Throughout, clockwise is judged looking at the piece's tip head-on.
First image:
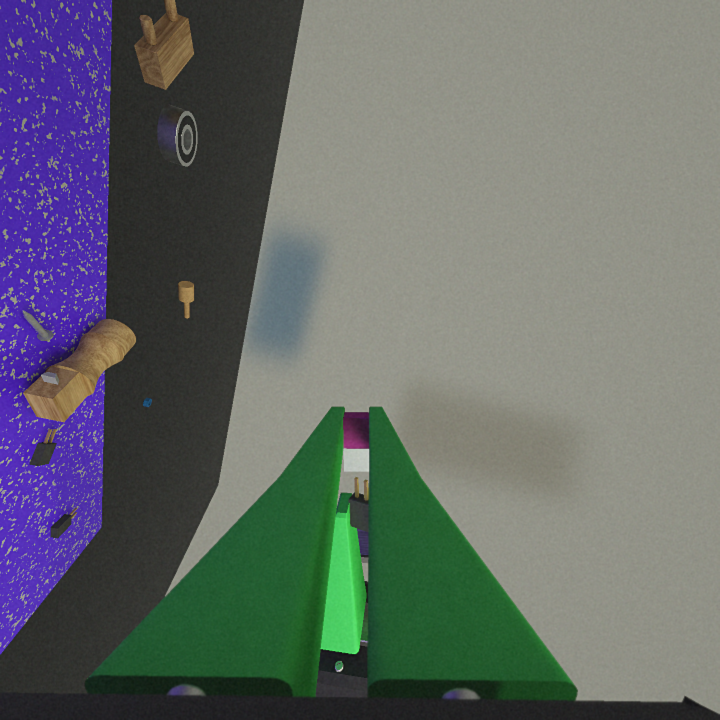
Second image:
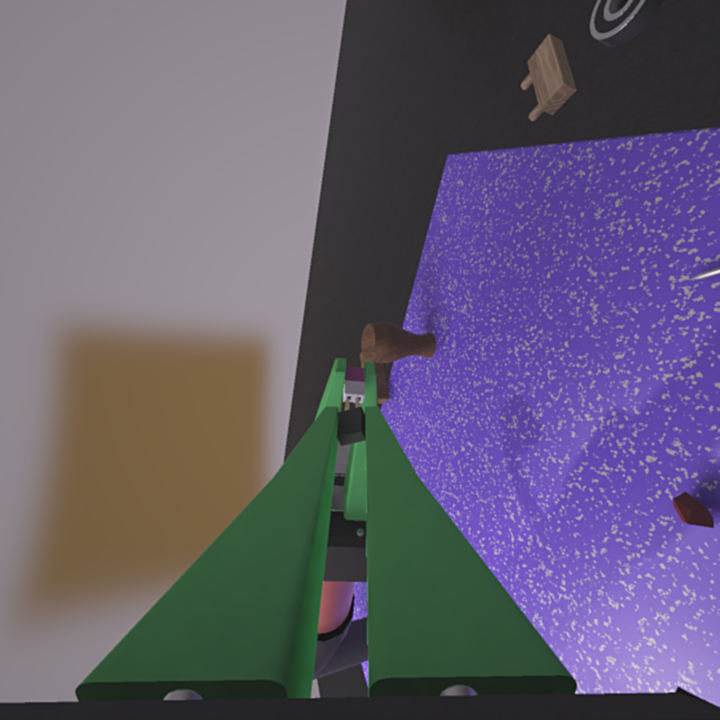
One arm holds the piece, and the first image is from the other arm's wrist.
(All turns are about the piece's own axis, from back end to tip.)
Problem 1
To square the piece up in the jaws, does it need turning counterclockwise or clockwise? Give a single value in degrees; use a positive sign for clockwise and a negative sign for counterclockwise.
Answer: -17.5

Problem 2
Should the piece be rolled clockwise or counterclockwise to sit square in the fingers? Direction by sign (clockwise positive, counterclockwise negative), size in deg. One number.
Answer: -17.5

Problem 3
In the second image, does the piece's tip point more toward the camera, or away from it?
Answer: Away

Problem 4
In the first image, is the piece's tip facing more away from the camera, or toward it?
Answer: Toward
